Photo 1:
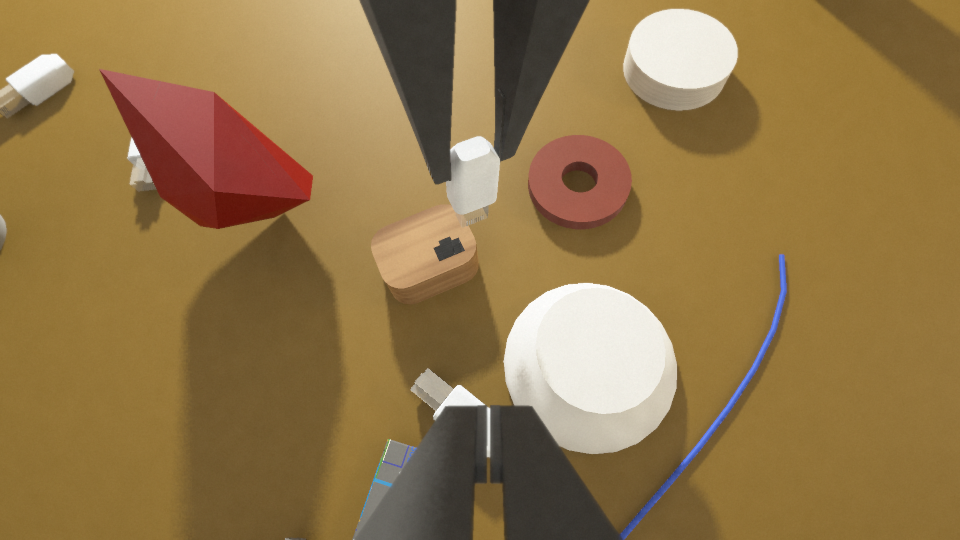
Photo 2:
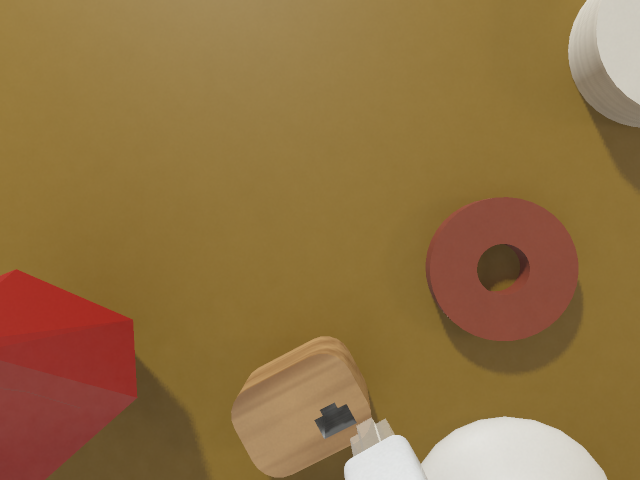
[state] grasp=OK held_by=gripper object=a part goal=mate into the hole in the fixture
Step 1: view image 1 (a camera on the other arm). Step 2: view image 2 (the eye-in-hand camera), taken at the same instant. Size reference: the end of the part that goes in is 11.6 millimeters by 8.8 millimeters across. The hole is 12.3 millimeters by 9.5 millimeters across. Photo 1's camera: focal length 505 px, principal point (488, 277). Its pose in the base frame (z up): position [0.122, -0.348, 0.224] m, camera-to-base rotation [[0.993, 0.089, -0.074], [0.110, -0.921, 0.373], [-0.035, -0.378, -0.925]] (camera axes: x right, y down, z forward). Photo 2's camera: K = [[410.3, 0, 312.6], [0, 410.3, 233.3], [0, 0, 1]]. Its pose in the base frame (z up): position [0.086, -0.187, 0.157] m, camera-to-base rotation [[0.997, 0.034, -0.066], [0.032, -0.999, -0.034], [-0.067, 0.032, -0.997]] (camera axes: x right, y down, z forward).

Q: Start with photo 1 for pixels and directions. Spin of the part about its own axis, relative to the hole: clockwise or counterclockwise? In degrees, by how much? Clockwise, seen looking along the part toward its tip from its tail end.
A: Counterclockwise, 1°

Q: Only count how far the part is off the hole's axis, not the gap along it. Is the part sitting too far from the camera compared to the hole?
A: Yes

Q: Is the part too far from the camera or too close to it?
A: Too far from the camera, by 2.6 mm.

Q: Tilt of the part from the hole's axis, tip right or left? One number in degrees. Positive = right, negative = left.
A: -4

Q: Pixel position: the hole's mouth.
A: (449, 249)

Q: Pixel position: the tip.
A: (471, 216)

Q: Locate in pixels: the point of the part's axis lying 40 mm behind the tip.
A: (472, 156)

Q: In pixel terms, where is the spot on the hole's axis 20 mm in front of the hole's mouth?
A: (443, 228)

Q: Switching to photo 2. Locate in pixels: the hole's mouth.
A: (335, 421)

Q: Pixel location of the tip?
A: (373, 438)

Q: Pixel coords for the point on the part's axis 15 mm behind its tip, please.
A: (382, 468)

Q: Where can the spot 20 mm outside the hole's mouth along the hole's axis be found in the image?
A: (334, 455)

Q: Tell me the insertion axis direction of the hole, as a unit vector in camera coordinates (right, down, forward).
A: [0.07, -0.03, 1.00]

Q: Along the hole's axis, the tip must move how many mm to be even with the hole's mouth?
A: 20.5 mm

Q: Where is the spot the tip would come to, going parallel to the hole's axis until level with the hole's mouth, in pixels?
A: (368, 405)

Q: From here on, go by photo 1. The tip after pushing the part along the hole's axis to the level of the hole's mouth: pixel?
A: (474, 239)

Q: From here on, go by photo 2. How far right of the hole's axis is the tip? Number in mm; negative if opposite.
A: 11.3

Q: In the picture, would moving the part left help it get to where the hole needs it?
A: Yes
